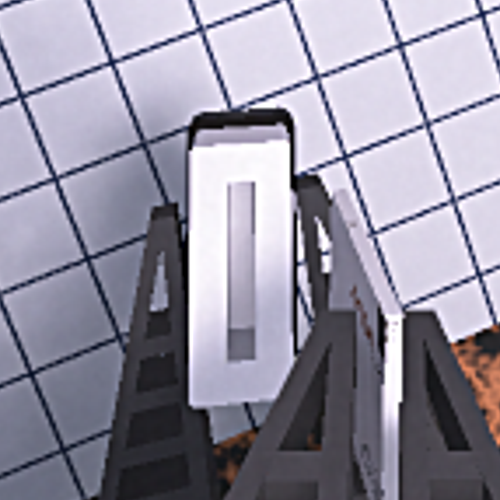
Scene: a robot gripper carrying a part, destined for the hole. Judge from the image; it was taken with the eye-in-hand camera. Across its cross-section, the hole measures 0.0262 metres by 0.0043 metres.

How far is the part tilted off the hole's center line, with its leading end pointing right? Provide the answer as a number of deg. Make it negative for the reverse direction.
-4

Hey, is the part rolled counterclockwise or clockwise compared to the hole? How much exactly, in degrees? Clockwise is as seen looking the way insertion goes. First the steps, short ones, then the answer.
Across its leading end, its midline runs from (329, 274) to (344, 273)
Matched to the hole, that would run from (329, 274) to (344, 272)
So it's rolled about 1° clockwise
So: 1° clockwise

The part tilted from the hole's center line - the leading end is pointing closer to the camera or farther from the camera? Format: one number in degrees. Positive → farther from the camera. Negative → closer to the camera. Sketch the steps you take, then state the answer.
If it were straight, the part would be seen about 19° from end-on
It's seen about 30° from end-on
Its back end leans 30 - 19 = 11° farther from the camera, so its leading end points closer to the camera
So: -11

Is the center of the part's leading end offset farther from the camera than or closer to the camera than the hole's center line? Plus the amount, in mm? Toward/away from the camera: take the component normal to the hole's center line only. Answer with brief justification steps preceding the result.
Leading end at (336, 273), hole at (241, 270)
Gap along the axis ≈ 18.3 mm
Pushed straight in, it lands at (326, 234)
Its miss has a component of 19.2 px closer to the camera
Scale that way ≈ 6.69 px/mm
Offset = 19.2 / 6.69 = 2.9 mm
So: 2.9 mm closer

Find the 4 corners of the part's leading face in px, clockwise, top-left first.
(331, 189), (345, 188), (342, 357), (327, 359)

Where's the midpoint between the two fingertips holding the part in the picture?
(378, 326)

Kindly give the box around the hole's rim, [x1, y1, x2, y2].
[227, 181, 255, 363]

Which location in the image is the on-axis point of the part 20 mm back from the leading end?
(368, 360)

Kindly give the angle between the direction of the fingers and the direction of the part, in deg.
22

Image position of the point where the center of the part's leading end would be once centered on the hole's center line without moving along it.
(240, 316)

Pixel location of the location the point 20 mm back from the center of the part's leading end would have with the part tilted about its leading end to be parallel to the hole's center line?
(351, 331)
